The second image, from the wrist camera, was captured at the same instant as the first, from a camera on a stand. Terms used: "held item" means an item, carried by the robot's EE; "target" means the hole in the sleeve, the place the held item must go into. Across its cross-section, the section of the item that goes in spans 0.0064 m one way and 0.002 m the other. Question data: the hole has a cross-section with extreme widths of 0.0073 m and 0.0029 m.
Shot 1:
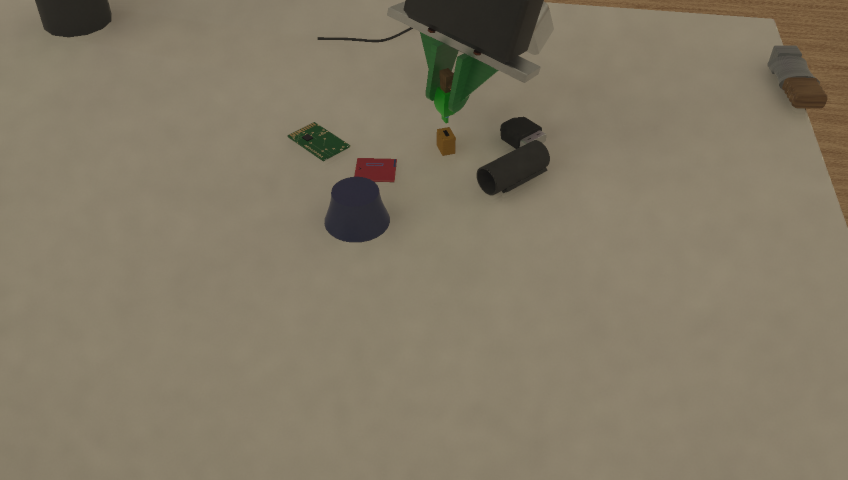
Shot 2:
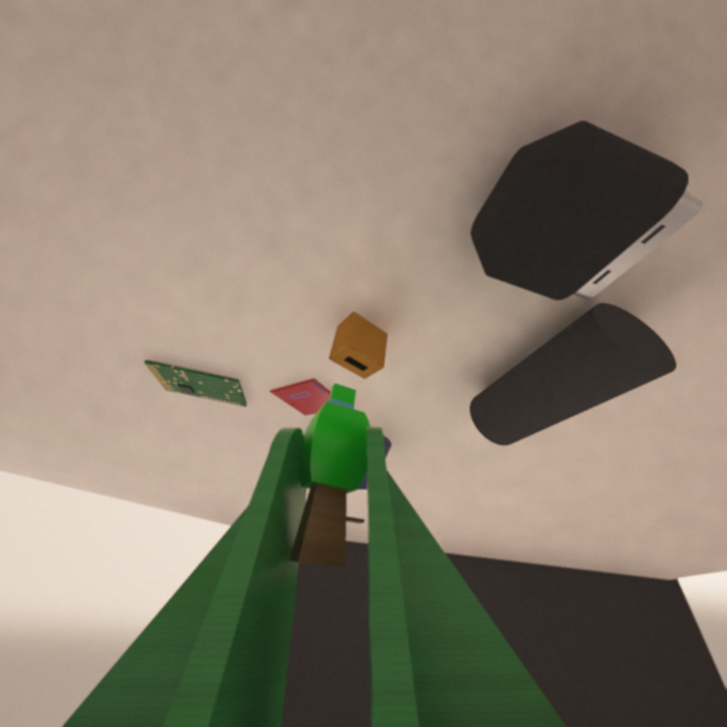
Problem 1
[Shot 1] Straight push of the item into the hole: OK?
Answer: No. Tilt the item's rear end 2° farther from the camera, pivoting on its tip. Twist it 12° clockwise, as seen from its rear end. Move the item 1 mm right and 2 mm closer to the camera. Then slide it straight in.
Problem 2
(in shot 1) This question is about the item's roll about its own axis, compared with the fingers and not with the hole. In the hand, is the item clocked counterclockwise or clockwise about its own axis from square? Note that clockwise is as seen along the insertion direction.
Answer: Clockwise
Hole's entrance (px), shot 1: (446, 133)
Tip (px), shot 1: (444, 120)
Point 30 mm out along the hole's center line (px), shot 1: (447, 95)
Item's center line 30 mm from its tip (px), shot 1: (446, 83)
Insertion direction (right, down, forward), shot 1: [0.00, 0.74, 0.67]
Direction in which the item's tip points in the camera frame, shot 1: [-0.02, 0.71, 0.70]
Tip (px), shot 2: (344, 387)
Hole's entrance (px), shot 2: (356, 363)
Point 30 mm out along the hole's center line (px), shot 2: (336, 470)
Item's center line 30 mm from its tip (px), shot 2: (324, 514)
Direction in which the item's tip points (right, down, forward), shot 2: [0.10, -0.81, 0.58]
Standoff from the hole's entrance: 9 mm
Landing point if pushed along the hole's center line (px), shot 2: (349, 361)
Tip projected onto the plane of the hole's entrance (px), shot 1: (444, 131)
